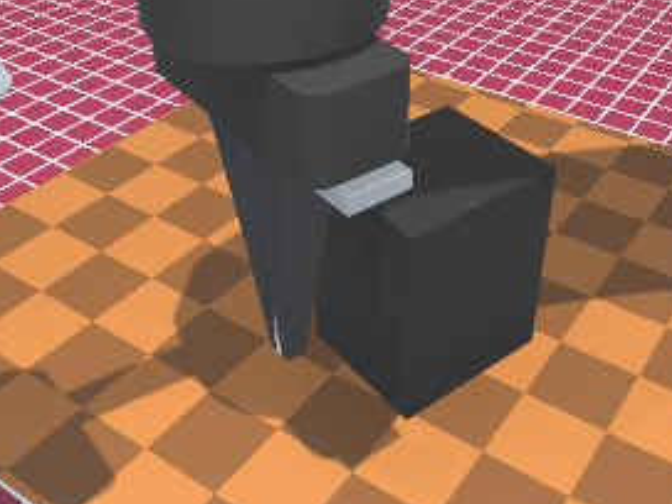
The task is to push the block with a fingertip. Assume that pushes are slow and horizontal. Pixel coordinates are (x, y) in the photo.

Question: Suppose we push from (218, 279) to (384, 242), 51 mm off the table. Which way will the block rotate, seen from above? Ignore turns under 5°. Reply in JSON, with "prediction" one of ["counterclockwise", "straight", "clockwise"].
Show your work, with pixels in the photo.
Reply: In the photo, it goes mostly right.
The center of mass is at (428, 256). Projected to the push's height, it's at (429, 233).
The push's line passes through the center of mass.
Pushing right, through the center of mass, slides it with almost no turn.
Answer: {"prediction": "straight"}
